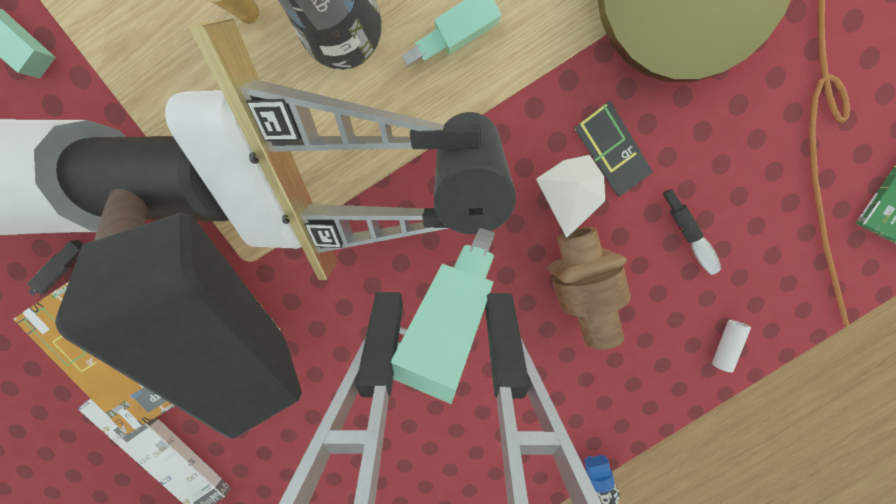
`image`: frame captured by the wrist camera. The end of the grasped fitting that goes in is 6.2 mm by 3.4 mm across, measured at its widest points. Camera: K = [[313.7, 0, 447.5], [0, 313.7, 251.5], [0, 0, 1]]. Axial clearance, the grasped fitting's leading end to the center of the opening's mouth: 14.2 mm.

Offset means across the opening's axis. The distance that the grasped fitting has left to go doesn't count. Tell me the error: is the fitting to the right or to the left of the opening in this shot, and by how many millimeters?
To the right, 3.1 millimeters

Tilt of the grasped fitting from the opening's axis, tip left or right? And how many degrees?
21° right

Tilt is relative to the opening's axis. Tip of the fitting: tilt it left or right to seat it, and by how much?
Left by 21°

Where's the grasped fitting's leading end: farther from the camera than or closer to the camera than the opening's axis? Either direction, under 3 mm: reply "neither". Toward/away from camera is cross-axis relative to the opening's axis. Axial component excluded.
neither

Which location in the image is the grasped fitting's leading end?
(486,233)

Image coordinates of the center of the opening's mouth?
(476,211)

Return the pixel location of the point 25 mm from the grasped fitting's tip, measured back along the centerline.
(466,278)

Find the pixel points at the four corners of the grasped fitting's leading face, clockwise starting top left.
(479,227), (495,232), (493,238), (478,233)

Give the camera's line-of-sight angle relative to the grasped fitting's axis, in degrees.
43

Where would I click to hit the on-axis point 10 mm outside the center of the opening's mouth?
(477,226)

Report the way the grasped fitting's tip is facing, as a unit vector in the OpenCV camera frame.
[0.35, -0.66, 0.66]

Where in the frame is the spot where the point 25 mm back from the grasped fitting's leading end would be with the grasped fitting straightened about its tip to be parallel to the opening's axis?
(493,280)

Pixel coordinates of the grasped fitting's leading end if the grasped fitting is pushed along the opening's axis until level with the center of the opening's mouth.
(483,211)

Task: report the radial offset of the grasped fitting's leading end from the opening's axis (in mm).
3.1
